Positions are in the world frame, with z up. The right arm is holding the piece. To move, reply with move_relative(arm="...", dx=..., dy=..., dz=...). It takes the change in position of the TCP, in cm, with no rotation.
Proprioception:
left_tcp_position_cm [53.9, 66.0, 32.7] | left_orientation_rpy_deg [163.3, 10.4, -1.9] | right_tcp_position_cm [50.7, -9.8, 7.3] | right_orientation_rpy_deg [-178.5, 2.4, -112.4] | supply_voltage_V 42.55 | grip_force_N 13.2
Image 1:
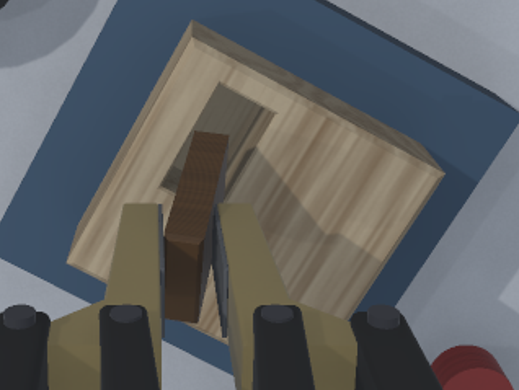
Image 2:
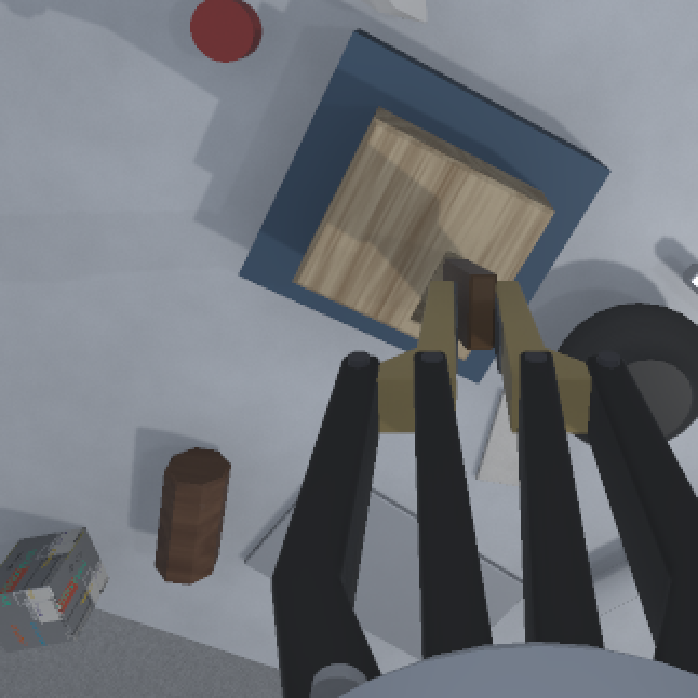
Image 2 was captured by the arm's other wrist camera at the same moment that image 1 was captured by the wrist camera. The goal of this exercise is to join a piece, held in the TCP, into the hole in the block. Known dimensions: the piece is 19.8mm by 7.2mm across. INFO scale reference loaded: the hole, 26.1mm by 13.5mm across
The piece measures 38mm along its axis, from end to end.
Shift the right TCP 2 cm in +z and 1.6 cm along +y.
move_relative(arm="right", dx=0.0, dy=1.6, dz=2.0)
